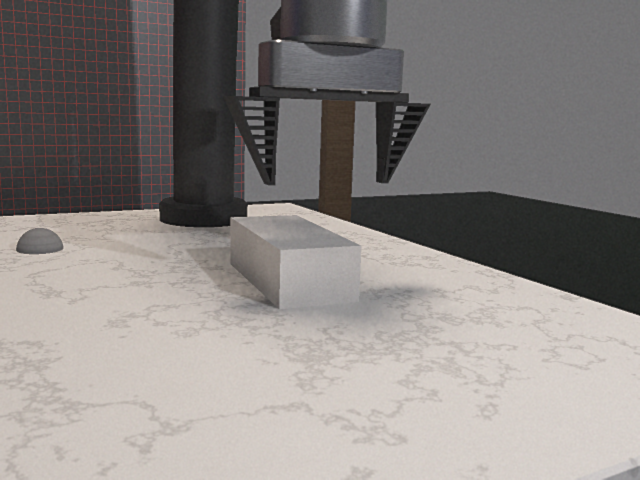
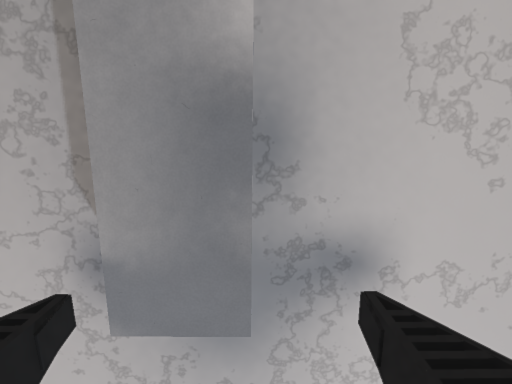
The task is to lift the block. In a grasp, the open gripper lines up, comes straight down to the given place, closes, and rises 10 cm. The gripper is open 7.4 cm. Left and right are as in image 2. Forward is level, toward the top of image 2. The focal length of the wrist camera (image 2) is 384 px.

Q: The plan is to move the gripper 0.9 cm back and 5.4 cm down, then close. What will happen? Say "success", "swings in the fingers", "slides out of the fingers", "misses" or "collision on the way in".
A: collision on the way in

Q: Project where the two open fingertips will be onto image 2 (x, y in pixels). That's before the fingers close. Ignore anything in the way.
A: (138, 252) and (322, 250)

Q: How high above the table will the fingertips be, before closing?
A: 1.6 cm

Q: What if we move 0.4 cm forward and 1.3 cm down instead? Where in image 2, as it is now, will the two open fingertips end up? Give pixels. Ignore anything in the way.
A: (92, 272) and (348, 270)

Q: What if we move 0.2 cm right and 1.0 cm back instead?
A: (87, 343) and (364, 340)

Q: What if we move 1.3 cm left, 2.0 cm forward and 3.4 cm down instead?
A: (71, 198) and (296, 196)
